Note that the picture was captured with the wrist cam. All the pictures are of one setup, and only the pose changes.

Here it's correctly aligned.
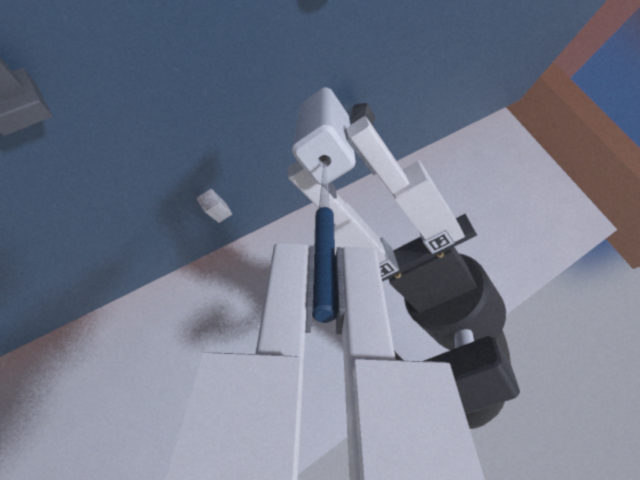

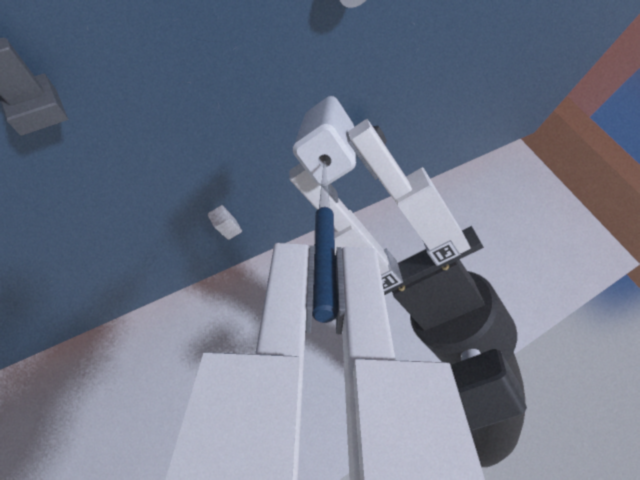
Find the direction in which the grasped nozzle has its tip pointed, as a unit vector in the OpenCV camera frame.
[0.01, -0.59, 0.80]

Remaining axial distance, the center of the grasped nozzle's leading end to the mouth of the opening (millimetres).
1 mm

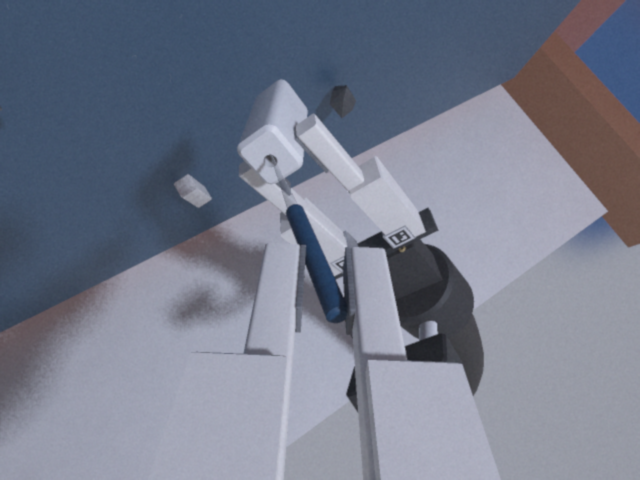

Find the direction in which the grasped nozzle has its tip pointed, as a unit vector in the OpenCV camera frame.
[-0.29, -0.62, 0.73]

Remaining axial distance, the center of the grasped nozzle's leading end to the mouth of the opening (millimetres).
1 mm
